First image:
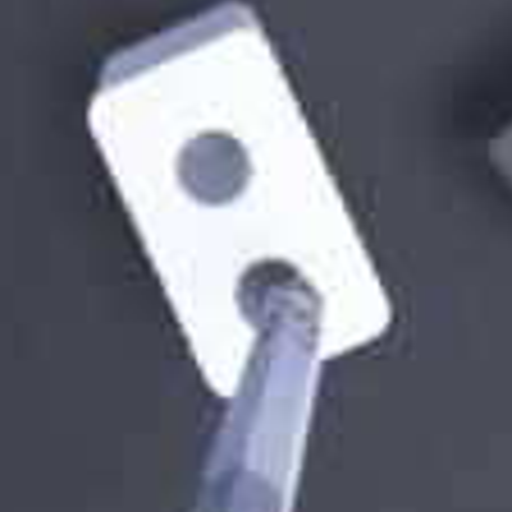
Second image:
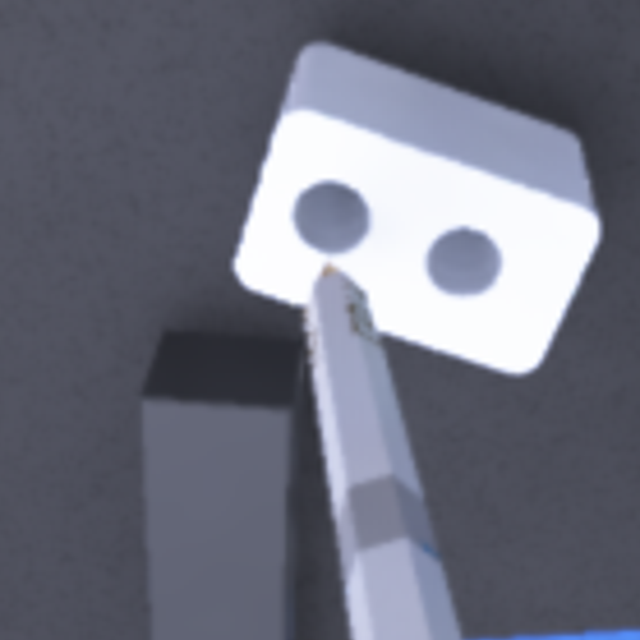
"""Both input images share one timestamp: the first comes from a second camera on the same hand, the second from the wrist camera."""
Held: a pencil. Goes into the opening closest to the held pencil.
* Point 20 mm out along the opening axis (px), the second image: [322, 269]
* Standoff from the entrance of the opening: 0.0015 m
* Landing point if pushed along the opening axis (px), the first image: [306, 271]
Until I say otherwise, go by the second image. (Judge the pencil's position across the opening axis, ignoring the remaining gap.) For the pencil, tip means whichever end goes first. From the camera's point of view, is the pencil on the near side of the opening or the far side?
The far side.
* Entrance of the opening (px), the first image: [273, 297]
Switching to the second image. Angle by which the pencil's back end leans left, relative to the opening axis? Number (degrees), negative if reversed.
-7
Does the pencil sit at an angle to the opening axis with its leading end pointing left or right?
Left
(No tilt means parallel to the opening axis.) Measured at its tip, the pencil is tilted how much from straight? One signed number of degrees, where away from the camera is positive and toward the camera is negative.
+7°
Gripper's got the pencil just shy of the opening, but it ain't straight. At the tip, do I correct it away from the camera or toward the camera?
Toward
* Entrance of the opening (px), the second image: [331, 219]
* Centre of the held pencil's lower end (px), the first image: [306, 274]
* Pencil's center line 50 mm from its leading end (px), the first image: [277, 382]
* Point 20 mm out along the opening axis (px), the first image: [282, 342]
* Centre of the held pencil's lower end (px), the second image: [327, 261]
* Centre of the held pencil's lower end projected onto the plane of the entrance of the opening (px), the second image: [328, 257]
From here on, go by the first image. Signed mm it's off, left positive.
-6.7 mm
